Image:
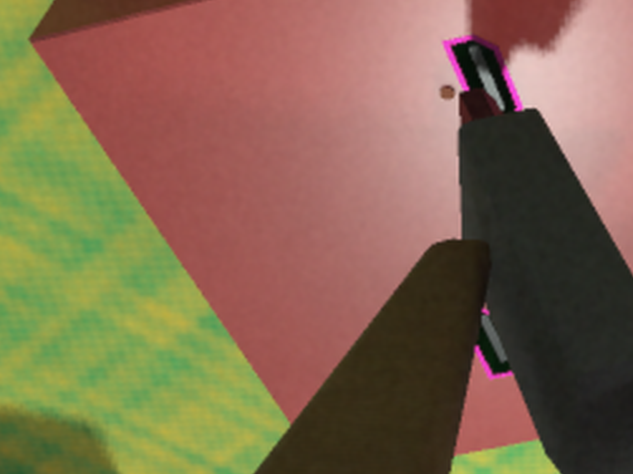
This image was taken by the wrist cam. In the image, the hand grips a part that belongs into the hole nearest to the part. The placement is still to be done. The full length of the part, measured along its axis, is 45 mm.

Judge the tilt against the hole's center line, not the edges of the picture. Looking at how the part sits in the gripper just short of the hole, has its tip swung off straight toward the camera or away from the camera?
Its tip has swung 8° away from the camera.
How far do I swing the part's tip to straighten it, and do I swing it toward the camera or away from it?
8°, toward the camera
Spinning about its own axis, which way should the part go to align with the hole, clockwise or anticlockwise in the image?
It should go anticlockwise.
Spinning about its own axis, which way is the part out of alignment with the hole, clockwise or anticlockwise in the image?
It's out clockwise.
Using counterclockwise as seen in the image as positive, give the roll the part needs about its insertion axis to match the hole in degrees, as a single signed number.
17
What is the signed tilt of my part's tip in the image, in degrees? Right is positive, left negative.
-20°
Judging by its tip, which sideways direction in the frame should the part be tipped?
Right
